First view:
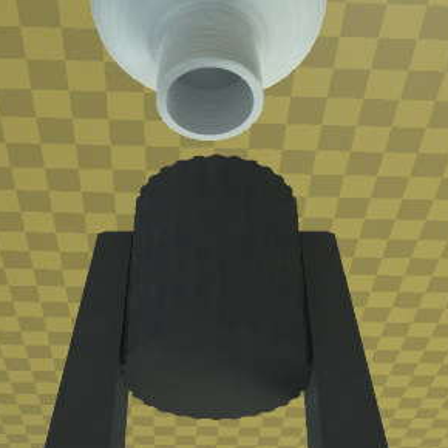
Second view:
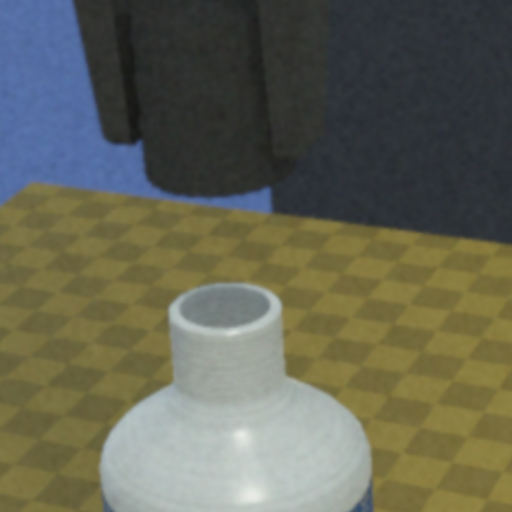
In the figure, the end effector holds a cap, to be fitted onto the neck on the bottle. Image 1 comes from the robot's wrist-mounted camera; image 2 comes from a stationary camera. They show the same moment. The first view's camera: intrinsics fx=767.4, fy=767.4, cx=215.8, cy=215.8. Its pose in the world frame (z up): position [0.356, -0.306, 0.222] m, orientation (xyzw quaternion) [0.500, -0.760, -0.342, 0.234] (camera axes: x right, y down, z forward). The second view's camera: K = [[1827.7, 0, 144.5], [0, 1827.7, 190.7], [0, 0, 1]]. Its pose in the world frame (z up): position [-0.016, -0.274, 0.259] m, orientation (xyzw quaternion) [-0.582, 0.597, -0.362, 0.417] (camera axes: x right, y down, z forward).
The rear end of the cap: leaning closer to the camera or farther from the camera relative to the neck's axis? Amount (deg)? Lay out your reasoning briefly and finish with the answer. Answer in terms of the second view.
Leading end at x=220, y=167
20 mm back along its center line: x=211, y=56
If it were straight, that would be at x=213, y=56
The difference has a component of 0.2 px closer to the camera
At about 1.97 px/mm, that's 0.2 / 1.97 = 0.1 mm
Its rear end leans asin(0.1 / 20) = 0° that way
Answer: 0 deg

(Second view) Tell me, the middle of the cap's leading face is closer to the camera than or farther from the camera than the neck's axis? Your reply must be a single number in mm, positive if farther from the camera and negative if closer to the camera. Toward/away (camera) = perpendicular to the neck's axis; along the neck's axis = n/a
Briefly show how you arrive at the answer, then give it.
The second view: leading end at x=220, y=167, neck at x=224, y=306
The first view: leading end at x=216, y=211, neck at x=209, y=102
Let g be the gap along the axis, d the offset away from the second view's camera, and s the offset to the right in the second view
s ≈ 0.8 mm
In the second view it looks 23.5 mm out along the axis: 0.89 g + 0.45 d = 23.5
In the first view it looks 17.2 mm out along the axis: 0.65 g - 0.7 d - 0.3 s = 17.2
Solving: g = 26.5 mm, d = -0.3 mm
Answer: -0.3

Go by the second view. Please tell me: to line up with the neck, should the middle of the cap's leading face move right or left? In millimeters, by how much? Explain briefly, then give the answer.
Leading end at x=220, y=167, neck at x=224, y=306
Gap along the axis ≈ 26.5 mm
Pushed straight on, it lands at x=229, y=307
Its miss has a component of 4.5 px right
Scale that way ≈ 5.71 px/mm
Offset = 4.5 / 5.71 = 0.8 mm
Answer: 0.8 mm left
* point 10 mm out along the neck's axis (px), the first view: x=210, y=140
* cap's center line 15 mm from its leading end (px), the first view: x=216, y=288
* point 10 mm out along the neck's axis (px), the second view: x=221, y=255
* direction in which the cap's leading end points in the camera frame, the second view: [0.09, 0.91, 0.40]
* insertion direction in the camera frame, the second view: [0.08, 0.92, 0.39]
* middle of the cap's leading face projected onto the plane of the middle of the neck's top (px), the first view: x=214, y=102
